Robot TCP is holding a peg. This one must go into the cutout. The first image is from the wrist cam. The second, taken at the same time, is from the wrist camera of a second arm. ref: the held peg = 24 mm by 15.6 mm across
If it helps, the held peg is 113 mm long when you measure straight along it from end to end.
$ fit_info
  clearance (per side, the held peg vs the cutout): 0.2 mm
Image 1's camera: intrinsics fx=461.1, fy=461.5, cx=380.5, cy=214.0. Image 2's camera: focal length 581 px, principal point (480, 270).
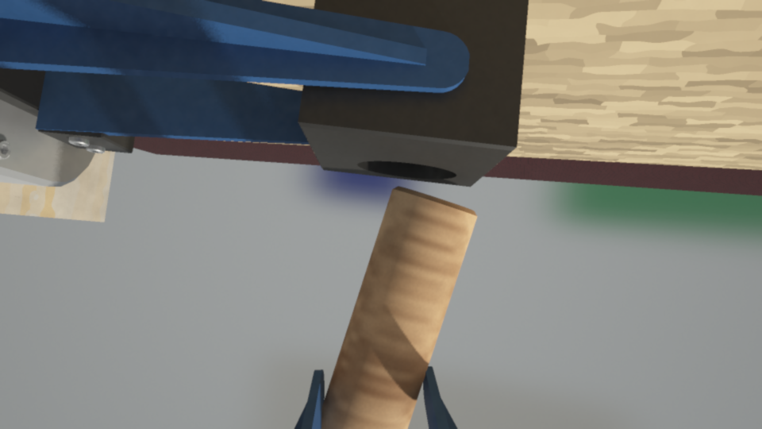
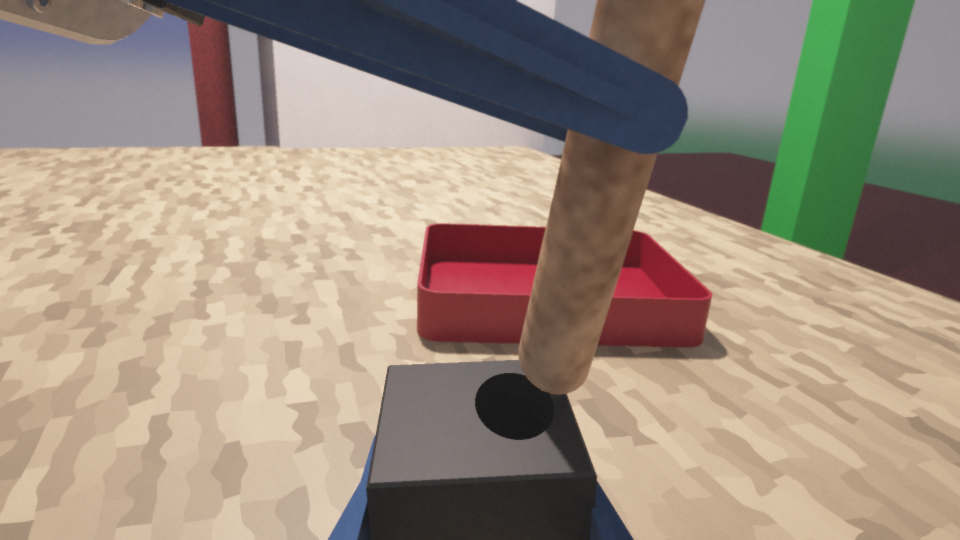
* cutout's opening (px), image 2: (514, 403)
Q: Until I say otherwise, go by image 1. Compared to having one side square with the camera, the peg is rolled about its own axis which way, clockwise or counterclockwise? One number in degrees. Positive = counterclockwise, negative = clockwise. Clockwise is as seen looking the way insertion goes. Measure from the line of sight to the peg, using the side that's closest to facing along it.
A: -17
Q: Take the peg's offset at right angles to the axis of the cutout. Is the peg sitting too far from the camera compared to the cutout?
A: Yes
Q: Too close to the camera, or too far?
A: Too far.
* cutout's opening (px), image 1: (406, 170)
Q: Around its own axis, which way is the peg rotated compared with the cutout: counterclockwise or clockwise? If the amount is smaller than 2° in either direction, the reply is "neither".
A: clockwise
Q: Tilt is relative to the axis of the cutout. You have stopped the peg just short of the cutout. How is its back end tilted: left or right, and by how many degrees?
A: Left, 12°
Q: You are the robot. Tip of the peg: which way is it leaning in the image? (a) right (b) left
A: a
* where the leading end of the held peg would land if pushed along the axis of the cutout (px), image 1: (438, 182)
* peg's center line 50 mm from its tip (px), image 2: (612, 138)
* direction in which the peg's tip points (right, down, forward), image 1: [0.31, -0.95, -0.03]
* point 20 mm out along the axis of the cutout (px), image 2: (514, 314)
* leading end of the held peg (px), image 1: (436, 198)
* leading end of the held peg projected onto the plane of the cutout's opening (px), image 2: (552, 378)
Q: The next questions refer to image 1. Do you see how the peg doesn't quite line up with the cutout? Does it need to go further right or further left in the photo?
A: It needs to go further left.
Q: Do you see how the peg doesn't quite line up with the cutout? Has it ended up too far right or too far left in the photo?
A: It's ended up too far right.
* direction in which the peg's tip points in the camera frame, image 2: [-0.14, 0.85, 0.51]
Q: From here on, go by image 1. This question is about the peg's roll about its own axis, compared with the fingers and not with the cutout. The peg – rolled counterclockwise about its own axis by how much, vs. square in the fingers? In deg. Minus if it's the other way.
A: -9
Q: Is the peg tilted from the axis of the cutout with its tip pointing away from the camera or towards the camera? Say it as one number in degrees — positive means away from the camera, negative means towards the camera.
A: -7
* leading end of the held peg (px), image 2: (552, 360)
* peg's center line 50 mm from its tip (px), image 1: (378, 377)
